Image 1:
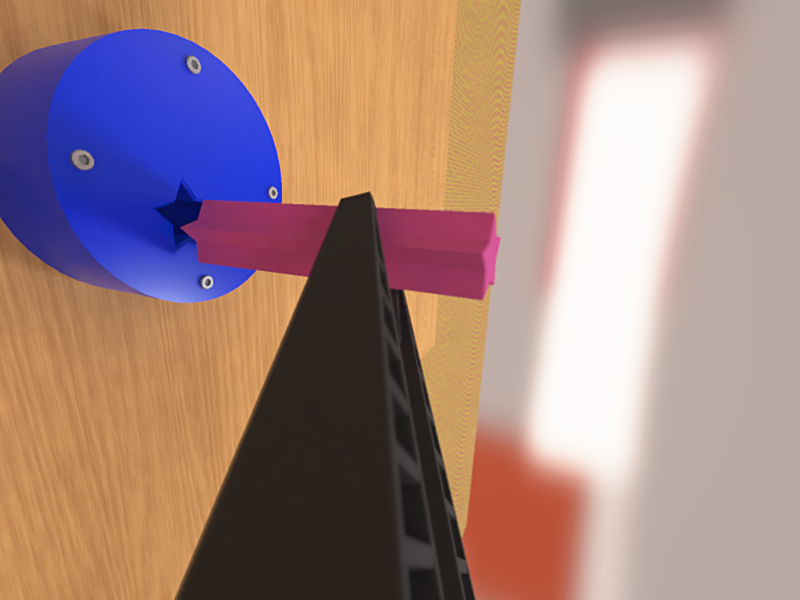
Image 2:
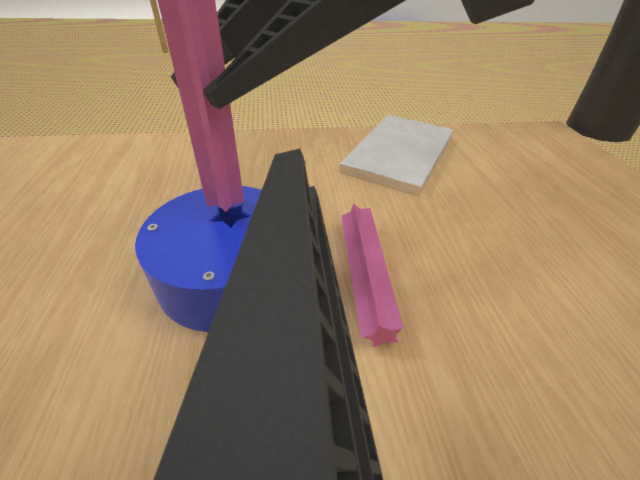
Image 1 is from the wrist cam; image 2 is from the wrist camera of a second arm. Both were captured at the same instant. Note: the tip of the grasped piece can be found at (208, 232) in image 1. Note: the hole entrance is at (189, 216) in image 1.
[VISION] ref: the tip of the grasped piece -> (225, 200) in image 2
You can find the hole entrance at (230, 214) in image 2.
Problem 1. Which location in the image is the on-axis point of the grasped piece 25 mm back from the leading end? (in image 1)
(260, 237)
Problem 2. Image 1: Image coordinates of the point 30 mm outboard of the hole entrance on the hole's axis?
(251, 221)
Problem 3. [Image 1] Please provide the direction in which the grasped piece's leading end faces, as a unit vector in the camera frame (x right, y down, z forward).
[-0.91, -0.14, 0.39]
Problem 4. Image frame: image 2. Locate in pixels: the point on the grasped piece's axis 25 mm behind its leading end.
(218, 165)
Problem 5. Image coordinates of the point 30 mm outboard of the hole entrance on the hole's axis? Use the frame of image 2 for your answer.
(222, 172)
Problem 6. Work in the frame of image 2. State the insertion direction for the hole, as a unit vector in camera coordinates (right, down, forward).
[-0.03, 0.74, 0.68]
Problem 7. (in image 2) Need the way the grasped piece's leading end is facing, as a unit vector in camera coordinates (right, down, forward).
[-0.03, 0.73, 0.68]
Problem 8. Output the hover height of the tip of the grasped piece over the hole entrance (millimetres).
6.6
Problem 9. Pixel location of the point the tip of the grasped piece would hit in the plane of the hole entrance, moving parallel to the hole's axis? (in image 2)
(227, 209)
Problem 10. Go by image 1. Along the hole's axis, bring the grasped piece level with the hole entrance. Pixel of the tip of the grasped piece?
(196, 231)
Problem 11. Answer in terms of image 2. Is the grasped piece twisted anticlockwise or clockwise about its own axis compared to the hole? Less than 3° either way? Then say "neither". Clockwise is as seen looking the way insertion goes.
neither
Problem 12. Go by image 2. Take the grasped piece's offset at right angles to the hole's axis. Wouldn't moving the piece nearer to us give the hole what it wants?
Yes
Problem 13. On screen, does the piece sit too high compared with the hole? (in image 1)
No
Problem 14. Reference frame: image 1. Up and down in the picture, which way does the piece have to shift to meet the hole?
Up
